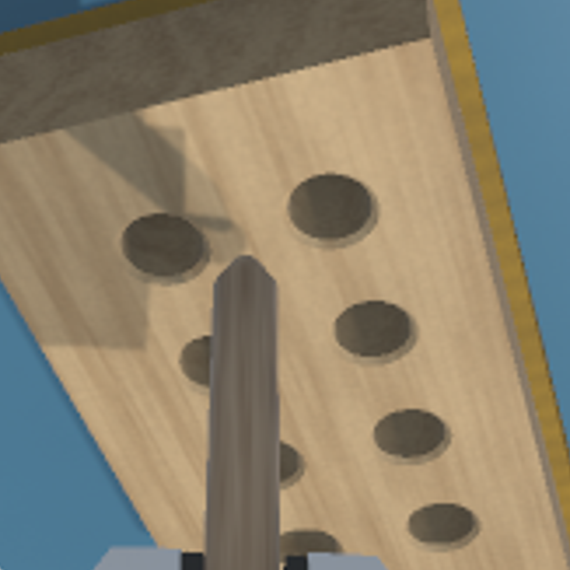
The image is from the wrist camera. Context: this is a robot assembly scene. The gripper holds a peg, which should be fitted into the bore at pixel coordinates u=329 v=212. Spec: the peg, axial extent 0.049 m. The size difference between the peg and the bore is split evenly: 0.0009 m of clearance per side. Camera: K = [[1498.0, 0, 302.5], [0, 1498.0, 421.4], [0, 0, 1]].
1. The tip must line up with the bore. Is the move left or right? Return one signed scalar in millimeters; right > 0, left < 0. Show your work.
Tip at [245, 263], bore at [329, 212]
Gap along the axis ≈ 2.6 mm
Pushed straight in, it lands at [246, 244]
Its miss has a component of 83.7 px left
Scale that way ≈ 11.22 px/mm
Offset = 83.7 / 11.22 = 7.5 mm
=> 7.5
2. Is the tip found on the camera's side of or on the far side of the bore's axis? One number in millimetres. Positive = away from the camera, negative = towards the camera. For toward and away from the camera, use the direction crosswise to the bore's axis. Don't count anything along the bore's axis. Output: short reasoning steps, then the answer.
Tip at [245, 263], bore at [329, 212]
Gap along the axis ≈ 2.6 mm
Pushed straight in, it lands at [246, 244]
Its miss has a component of 31.7 px away from the camera
Scale that way ≈ 8.61 px/mm
Offset = 31.7 / 8.61 = 3.7 mm
=> 3.7
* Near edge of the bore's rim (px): [330, 178]
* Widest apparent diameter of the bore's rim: 85 px
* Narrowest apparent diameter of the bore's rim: 65 px
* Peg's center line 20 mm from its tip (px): [243, 431]
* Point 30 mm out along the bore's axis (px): [338, 471]
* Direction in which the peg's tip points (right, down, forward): [-0.02, -0.74, 0.67]
